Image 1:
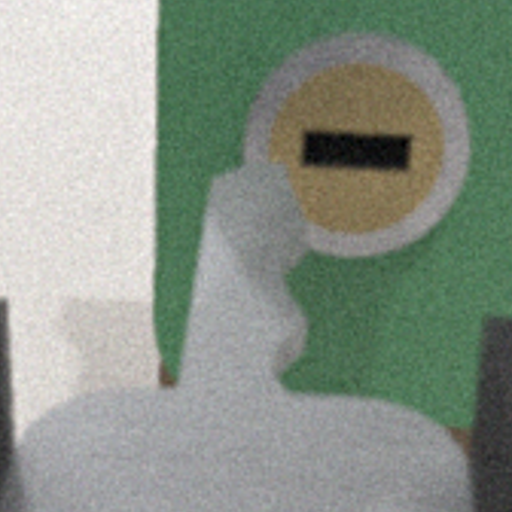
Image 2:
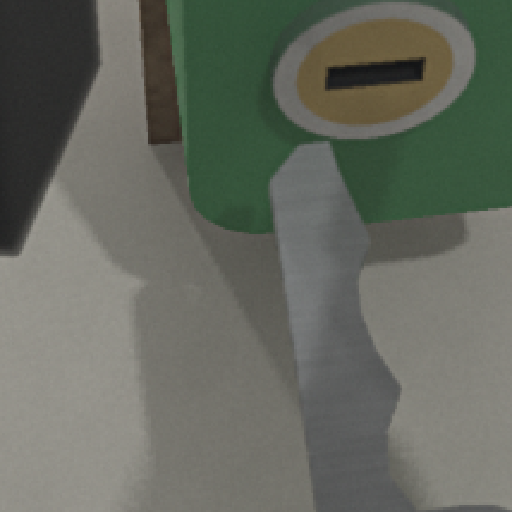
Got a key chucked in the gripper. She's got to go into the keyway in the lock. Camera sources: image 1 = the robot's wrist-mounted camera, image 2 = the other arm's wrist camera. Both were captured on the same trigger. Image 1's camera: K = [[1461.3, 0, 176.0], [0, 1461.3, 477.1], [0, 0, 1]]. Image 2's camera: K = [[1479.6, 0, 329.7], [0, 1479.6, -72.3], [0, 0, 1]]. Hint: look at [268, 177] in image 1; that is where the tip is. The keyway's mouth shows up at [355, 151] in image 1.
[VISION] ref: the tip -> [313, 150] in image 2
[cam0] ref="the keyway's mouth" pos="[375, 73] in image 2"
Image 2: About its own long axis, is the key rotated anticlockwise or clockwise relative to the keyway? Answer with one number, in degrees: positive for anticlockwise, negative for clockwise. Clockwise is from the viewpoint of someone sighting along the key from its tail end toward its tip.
+1.1
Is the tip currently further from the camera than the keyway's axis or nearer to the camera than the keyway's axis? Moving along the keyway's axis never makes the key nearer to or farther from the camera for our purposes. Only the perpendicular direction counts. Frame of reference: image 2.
nearer
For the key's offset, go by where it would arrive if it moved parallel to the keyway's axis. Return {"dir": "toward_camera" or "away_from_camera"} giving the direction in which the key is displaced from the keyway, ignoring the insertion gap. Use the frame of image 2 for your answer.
{"dir": "toward_camera"}
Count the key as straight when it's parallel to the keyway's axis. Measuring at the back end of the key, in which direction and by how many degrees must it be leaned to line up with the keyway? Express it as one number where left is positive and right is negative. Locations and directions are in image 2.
-1.7°
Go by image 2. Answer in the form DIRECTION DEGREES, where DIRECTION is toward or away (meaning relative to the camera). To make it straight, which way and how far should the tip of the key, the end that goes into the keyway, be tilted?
away 8.9
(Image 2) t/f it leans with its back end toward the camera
false
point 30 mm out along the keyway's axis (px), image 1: [361, 296]
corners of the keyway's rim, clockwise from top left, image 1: [302, 129], [413, 134], [409, 172], [299, 167]
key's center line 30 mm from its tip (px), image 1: [245, 409]
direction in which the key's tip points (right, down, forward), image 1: [0.10, -0.63, 0.77]
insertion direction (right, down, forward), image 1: [0.09, -0.50, 0.86]
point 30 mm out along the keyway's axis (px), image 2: [450, 378]
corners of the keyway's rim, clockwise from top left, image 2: [326, 66], [425, 57], [422, 80], [324, 90]
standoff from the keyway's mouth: 7.7 mm
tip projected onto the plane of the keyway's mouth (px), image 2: [299, 80]
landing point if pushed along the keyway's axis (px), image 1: [272, 146]
